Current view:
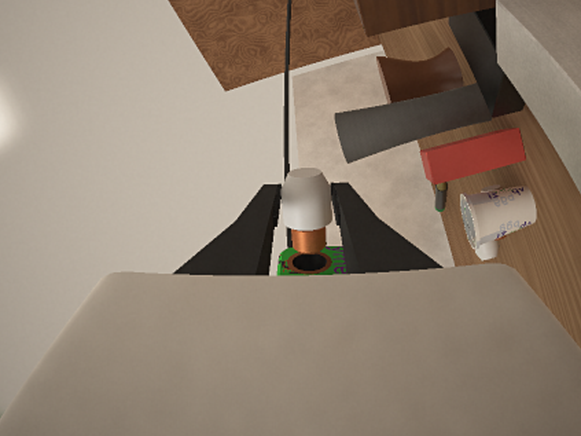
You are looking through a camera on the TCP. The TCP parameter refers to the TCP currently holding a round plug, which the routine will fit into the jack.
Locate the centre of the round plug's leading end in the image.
(309, 248)

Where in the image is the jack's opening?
(309, 261)

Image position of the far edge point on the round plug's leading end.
(309, 243)

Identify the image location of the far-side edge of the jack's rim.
(309, 253)

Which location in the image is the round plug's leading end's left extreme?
(298, 249)

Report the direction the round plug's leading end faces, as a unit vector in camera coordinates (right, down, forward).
[0.06, 0.96, 0.29]

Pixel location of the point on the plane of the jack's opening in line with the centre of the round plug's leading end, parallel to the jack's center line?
(310, 261)

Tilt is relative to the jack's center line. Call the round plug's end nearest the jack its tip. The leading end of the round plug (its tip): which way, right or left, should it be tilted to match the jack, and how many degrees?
Left, 2°

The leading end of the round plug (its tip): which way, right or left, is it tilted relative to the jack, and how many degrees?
Right, 2°
